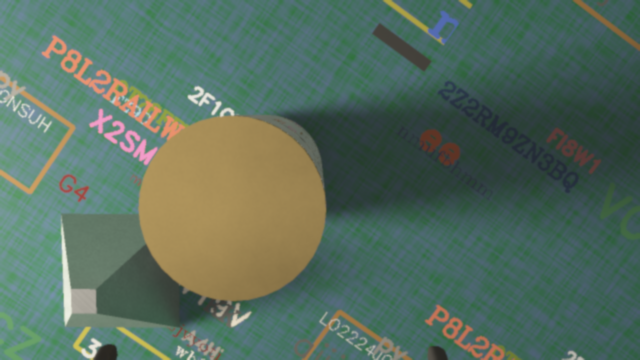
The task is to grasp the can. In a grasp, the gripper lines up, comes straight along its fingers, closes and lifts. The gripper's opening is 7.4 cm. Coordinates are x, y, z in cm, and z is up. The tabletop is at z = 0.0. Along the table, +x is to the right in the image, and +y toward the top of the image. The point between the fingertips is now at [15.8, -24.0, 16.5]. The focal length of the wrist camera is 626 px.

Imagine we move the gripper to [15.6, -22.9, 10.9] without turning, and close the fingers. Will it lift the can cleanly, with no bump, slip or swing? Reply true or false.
false
